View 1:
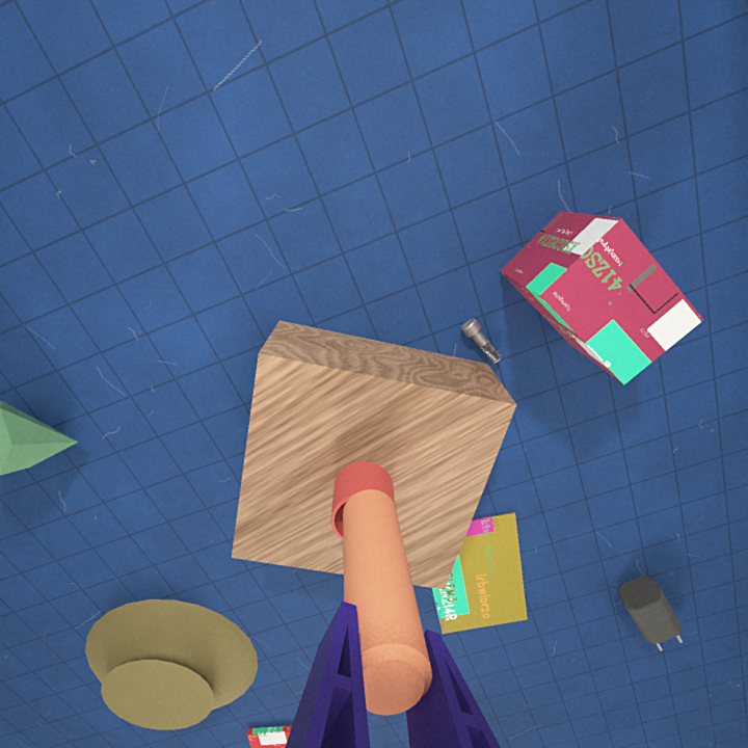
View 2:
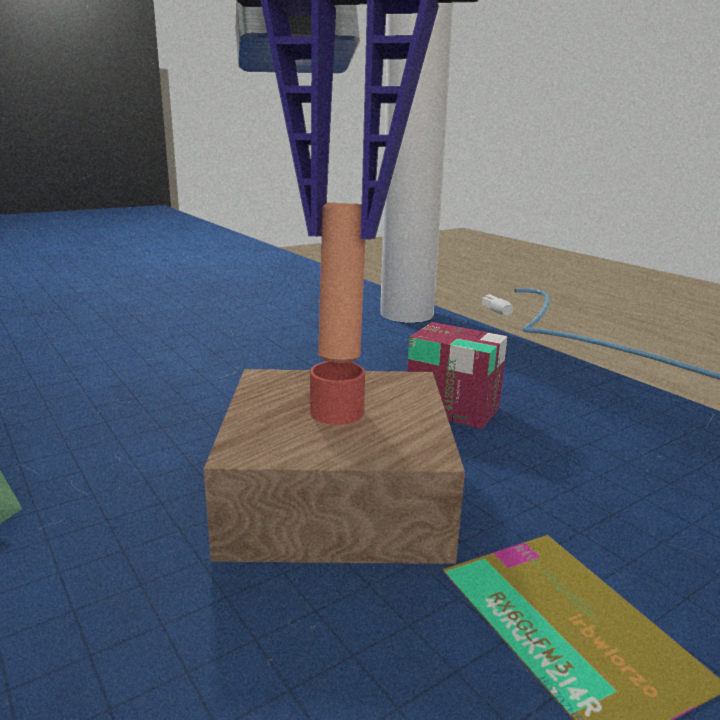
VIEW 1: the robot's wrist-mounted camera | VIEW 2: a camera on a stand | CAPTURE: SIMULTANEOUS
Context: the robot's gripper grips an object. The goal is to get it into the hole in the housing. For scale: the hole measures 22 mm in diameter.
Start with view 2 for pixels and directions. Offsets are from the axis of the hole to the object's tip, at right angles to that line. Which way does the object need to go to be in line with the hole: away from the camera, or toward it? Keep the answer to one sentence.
It needs to go toward the camera.
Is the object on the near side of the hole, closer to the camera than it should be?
No
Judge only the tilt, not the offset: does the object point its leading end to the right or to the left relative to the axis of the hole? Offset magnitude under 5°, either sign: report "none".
none
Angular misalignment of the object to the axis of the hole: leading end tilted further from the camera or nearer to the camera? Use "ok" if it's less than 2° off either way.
Nearer
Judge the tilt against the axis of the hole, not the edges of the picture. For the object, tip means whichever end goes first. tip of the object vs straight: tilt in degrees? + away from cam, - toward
-8°
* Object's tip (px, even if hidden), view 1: (369, 510)
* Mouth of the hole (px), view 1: (363, 521)
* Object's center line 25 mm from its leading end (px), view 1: (374, 555)
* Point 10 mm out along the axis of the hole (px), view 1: (363, 540)
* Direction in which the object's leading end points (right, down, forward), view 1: [-0.07, -0.25, 0.96]
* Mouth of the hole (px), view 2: (337, 370)
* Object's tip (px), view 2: (339, 358)
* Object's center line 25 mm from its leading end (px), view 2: (341, 303)
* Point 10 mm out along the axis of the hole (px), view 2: (337, 349)
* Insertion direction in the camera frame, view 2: [-0.02, 0.93, 0.37]
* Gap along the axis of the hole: 3 mm
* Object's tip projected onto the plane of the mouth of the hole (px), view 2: (339, 364)
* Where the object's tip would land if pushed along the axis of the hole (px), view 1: (369, 505)
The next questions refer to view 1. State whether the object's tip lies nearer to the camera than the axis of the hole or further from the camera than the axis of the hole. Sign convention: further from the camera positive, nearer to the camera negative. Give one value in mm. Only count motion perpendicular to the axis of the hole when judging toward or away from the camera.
-7
